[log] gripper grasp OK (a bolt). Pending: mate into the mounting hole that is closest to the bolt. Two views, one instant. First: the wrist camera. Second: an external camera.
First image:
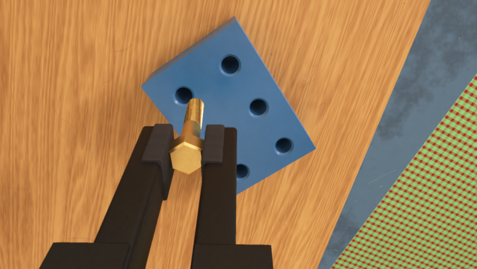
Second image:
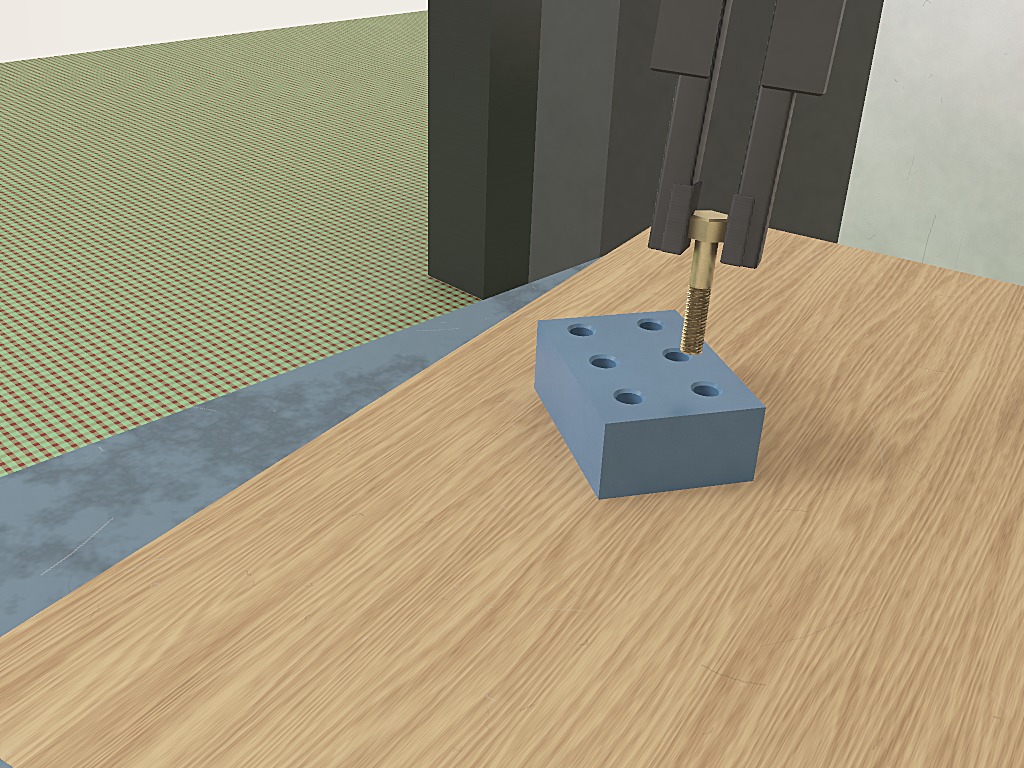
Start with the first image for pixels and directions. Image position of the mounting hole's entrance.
(183, 96)

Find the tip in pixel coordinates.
(195, 105)

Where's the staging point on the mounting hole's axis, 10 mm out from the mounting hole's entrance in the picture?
(181, 101)

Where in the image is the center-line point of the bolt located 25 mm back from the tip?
(192, 124)

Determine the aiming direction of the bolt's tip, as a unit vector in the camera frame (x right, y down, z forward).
[-0.04, -0.48, 0.88]

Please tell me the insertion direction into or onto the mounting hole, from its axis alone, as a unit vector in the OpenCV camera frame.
[-0.04, -0.39, 0.92]

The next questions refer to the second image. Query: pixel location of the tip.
(690, 351)

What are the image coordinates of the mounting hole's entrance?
(706, 388)

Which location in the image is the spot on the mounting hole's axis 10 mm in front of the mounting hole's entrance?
(709, 368)

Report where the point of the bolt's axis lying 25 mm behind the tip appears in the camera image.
(698, 296)

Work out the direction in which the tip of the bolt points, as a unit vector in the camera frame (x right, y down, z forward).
[-0.08, 0.92, 0.39]

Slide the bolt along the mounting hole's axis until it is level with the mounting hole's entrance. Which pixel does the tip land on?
(686, 384)

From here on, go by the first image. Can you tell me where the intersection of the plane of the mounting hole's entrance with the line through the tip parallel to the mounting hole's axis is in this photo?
(197, 97)

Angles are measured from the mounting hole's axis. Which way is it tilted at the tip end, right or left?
left

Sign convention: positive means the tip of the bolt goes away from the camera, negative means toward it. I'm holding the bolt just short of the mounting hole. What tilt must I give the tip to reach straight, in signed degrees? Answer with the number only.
6

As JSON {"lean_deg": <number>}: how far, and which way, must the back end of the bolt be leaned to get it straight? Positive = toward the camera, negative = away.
{"lean_deg": 6}

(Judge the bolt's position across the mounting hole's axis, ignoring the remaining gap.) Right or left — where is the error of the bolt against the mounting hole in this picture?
Right

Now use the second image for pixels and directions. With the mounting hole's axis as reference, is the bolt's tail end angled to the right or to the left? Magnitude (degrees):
Right, 1 deg

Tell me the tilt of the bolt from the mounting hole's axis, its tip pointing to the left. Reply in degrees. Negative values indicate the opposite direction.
1

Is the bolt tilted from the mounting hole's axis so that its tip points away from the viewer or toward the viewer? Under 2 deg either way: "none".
Toward

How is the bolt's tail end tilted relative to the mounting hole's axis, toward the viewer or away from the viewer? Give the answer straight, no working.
Away
